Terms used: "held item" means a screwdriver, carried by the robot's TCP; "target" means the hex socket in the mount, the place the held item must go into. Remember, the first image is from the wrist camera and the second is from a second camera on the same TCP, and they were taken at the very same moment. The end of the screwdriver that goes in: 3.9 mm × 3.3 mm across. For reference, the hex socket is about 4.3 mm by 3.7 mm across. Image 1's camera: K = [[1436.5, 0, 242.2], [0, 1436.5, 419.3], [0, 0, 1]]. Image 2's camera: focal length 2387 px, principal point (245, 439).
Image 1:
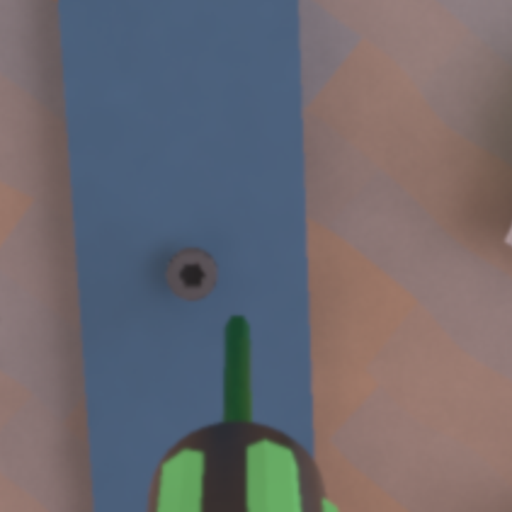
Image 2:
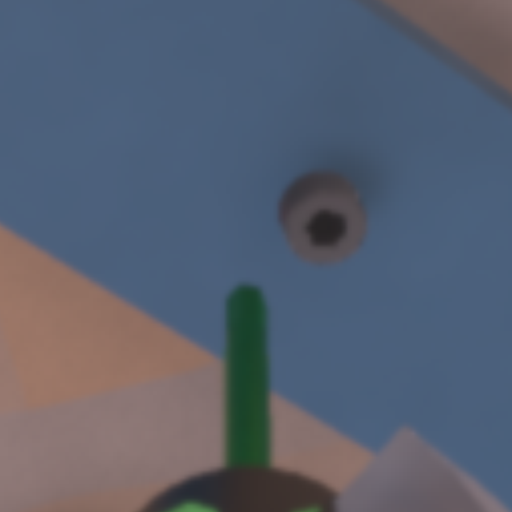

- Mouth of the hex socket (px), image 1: (191, 275)
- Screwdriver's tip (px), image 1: (237, 325)
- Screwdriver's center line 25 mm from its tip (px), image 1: (237, 386)
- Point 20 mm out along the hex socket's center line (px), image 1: (188, 292)
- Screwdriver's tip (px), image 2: (246, 301)
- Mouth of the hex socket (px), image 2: (327, 229)
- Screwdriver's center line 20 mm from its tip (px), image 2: (247, 381)
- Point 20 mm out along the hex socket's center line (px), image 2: (365, 324)
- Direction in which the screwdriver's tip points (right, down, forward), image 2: [0.00, -0.39, 0.92]
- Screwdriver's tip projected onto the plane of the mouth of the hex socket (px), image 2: (230, 248)
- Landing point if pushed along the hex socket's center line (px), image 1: (237, 314)
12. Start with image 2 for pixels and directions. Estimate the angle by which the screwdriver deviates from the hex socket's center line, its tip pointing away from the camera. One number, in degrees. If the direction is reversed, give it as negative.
+9.3
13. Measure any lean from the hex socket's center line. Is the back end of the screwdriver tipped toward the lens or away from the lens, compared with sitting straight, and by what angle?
Toward the lens, 9.3°
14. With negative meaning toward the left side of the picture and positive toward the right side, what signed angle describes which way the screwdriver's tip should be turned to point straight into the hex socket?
-5.2°
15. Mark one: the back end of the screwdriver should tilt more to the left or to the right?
right
